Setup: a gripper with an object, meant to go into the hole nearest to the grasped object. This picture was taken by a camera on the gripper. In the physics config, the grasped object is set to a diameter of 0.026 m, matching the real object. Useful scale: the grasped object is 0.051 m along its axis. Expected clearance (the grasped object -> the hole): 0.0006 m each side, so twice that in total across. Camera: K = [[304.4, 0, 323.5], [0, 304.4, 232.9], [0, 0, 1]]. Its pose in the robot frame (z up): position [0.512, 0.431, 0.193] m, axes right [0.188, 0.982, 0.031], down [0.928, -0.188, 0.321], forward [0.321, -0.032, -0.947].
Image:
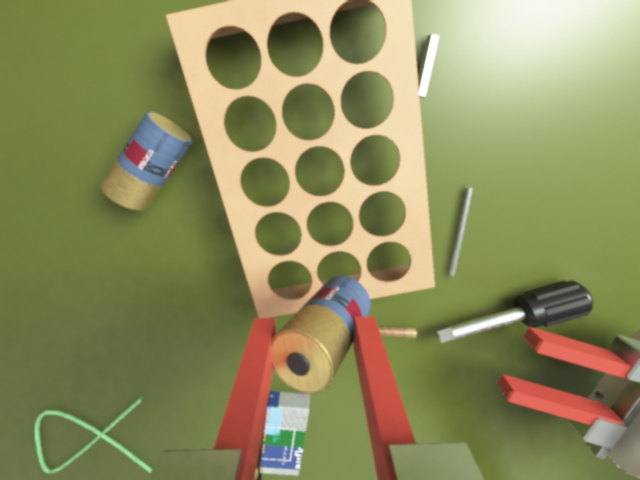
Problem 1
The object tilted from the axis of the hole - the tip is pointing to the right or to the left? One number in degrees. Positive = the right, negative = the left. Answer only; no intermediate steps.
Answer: 24

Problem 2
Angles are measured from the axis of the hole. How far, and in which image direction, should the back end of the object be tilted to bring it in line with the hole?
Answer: 24° to the right

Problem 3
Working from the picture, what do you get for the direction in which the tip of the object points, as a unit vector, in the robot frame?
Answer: [0.12, 0.40, -0.91]

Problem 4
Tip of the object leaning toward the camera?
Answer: No

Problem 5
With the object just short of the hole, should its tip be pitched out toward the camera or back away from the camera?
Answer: Out toward the camera

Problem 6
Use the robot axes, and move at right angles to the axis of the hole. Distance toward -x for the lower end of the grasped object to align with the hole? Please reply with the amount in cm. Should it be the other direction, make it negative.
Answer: -0.07

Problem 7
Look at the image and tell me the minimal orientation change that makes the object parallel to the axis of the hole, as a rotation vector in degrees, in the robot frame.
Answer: [-24, 7, 0]

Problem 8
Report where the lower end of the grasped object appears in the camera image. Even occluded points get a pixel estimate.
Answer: [345, 299]

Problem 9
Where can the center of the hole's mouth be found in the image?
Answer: [339, 271]

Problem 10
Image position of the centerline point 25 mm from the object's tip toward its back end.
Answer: [326, 326]

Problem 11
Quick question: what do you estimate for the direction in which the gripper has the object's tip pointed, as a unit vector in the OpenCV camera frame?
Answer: [0.39, -0.25, 0.88]

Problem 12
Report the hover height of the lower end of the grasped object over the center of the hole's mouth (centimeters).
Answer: 3.36 cm

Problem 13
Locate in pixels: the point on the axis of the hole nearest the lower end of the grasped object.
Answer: [344, 301]

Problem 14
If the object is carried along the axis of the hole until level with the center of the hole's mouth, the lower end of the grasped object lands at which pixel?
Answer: [339, 270]
